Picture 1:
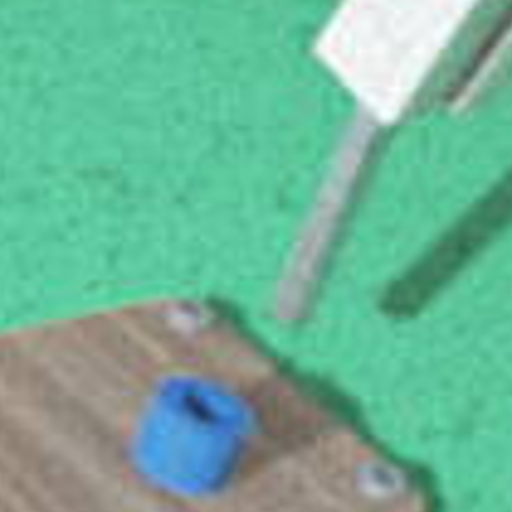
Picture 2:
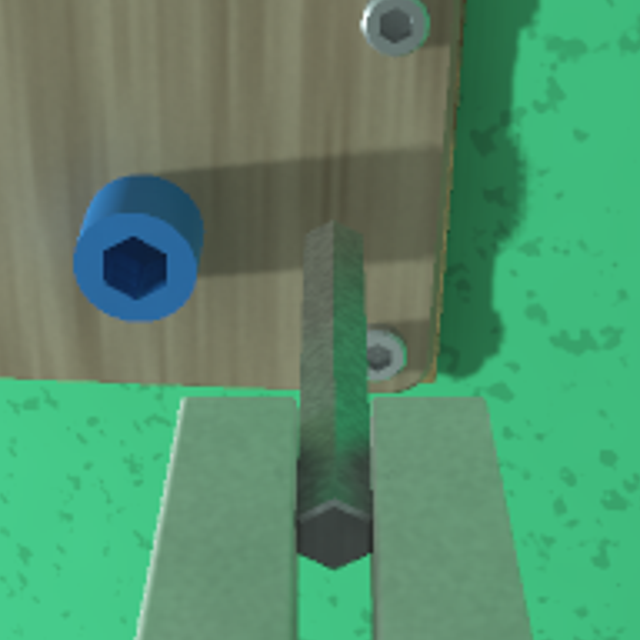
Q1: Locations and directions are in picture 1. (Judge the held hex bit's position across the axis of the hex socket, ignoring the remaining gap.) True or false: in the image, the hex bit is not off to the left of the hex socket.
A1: True
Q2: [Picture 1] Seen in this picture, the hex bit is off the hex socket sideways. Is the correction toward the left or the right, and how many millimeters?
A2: Toward the left, 4 mm
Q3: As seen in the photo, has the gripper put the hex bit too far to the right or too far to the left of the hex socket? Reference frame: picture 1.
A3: It has put it too far to the right.
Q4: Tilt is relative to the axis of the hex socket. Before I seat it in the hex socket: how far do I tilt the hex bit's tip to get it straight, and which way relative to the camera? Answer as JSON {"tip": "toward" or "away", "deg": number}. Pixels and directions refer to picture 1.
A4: {"tip": "away", "deg": 2}
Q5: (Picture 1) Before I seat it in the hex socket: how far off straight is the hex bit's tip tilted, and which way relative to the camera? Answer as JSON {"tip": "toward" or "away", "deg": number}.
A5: {"tip": "toward", "deg": 2}
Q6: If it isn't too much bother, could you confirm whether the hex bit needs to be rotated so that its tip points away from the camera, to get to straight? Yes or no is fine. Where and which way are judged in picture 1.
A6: Yes
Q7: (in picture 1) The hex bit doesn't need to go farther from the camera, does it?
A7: No, it doesn't.
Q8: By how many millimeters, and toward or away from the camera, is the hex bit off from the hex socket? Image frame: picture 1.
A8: 17 mm away from the camera.
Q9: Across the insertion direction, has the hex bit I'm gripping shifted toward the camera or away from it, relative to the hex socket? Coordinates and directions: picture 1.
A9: It has shifted away from the camera.
